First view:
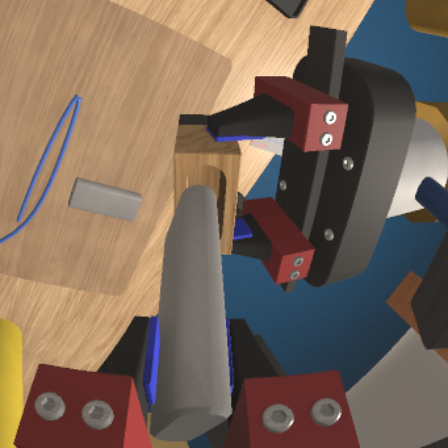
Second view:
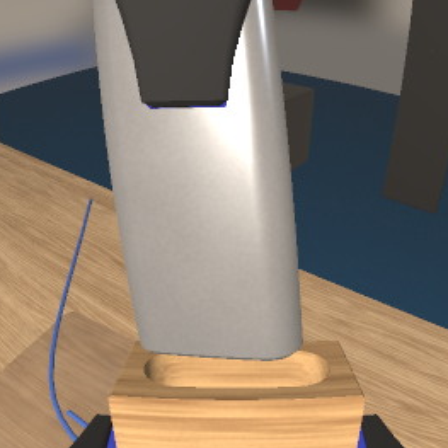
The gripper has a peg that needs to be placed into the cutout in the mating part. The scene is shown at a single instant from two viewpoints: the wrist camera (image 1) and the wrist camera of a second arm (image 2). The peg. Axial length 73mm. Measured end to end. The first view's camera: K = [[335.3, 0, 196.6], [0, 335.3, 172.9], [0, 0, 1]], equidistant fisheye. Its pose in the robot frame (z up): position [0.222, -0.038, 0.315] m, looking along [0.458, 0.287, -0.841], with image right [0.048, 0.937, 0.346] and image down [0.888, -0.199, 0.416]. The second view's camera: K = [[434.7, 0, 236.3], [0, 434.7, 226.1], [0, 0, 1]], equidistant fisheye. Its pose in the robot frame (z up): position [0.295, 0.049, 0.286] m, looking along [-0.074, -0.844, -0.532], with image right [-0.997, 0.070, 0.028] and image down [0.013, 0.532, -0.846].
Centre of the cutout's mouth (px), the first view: (205, 209)
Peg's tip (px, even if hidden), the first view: (189, 219)
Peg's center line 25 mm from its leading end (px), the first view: (188, 273)
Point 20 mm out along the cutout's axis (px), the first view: (206, 244)
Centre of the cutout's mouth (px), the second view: (236, 368)
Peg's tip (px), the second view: (218, 346)
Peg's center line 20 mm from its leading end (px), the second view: (206, 251)
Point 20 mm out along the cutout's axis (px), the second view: (236, 268)
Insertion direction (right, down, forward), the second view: [0.00, 0.98, 0.21]
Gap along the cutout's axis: 2 mm
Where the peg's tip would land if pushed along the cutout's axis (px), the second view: (218, 353)
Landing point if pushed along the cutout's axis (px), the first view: (189, 217)
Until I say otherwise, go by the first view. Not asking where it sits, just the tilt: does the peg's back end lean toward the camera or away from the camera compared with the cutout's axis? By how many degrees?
6° away
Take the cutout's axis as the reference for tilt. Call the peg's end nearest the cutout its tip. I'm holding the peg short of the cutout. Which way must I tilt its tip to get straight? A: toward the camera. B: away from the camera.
B
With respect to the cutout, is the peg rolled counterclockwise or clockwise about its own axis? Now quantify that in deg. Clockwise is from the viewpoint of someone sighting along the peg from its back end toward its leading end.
16° clockwise
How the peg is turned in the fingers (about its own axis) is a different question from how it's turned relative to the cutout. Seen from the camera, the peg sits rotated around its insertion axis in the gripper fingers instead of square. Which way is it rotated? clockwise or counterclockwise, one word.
clockwise
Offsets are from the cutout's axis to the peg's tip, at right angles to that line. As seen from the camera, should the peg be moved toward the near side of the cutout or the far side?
near
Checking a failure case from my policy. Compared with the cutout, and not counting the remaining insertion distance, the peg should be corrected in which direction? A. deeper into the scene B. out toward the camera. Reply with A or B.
B
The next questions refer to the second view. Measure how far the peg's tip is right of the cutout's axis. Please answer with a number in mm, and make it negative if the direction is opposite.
-3
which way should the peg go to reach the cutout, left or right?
right
